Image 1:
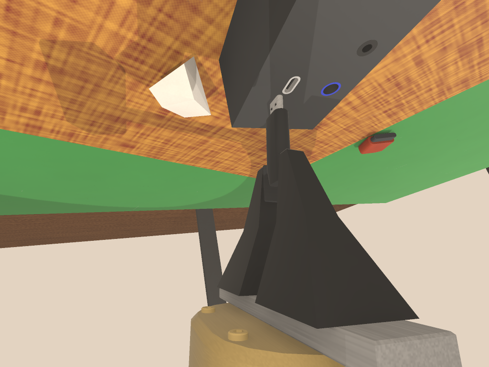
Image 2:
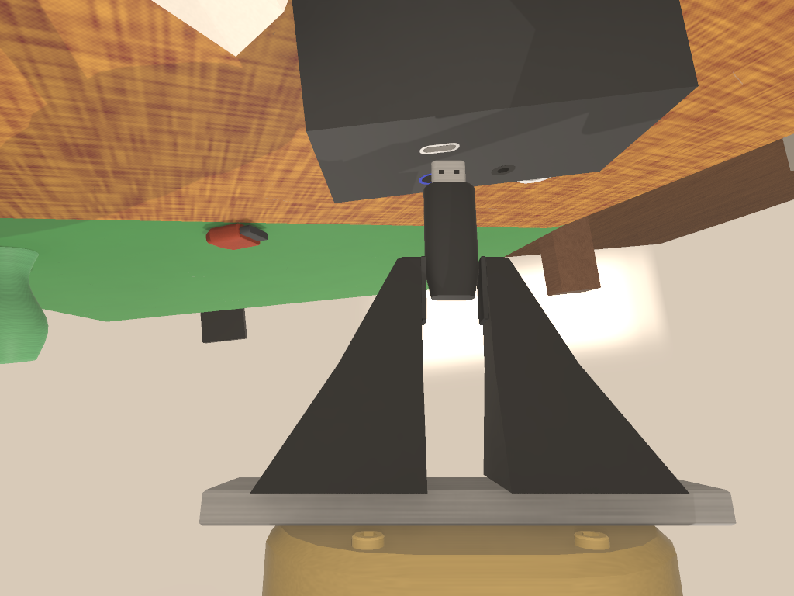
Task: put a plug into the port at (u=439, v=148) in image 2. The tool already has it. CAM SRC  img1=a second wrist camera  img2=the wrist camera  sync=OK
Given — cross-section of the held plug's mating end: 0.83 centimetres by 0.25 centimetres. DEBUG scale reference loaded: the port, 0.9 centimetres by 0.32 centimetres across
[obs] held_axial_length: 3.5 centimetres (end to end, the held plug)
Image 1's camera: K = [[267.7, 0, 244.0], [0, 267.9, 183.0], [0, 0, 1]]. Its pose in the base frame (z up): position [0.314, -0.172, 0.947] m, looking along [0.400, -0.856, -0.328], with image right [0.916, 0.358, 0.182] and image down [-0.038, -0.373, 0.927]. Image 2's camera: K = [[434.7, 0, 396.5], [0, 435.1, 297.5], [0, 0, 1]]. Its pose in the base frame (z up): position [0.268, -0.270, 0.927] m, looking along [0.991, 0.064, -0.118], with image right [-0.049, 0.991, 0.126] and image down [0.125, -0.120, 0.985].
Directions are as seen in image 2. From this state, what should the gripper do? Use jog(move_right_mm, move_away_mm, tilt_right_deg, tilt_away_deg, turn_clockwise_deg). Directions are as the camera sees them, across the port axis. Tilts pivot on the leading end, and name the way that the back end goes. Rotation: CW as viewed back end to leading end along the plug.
jog(-1.6, 9.0, 6, 10, 0)
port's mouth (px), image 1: (291, 85)
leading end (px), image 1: (276, 100)
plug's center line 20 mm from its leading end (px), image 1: (277, 146)
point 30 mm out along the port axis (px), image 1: (309, 148)
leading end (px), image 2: (448, 162)
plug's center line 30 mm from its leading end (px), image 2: (452, 278)
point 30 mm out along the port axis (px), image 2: (455, 256)
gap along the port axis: 8 mm
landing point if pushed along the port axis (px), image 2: (443, 131)
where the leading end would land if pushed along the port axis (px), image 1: (271, 83)

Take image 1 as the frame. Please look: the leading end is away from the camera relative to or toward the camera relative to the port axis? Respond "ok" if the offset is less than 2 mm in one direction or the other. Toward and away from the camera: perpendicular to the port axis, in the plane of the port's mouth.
toward

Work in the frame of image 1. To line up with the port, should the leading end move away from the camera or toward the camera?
away

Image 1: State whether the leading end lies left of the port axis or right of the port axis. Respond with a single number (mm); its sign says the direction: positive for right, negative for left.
-7

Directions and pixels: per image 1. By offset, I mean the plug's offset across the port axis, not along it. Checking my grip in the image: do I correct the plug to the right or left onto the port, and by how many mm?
Right, 7 mm
